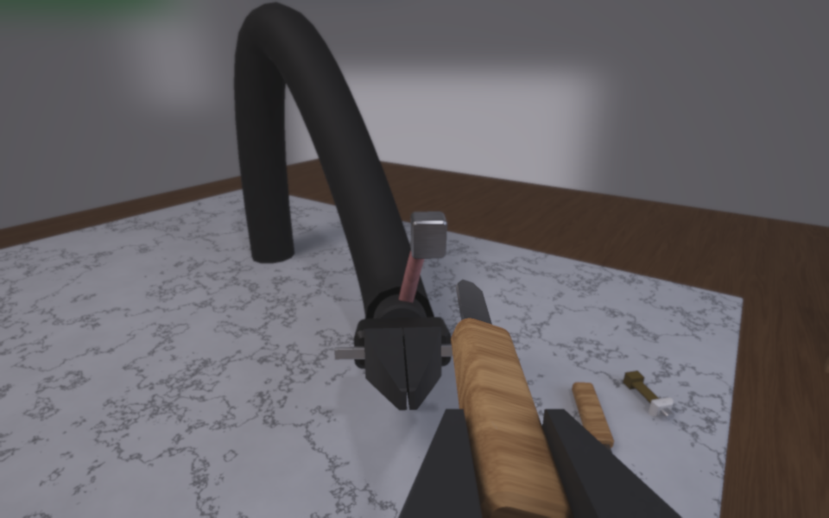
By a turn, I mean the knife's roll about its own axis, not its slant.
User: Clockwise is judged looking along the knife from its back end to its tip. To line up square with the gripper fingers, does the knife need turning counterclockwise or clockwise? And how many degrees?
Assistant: 19° counterclockwise
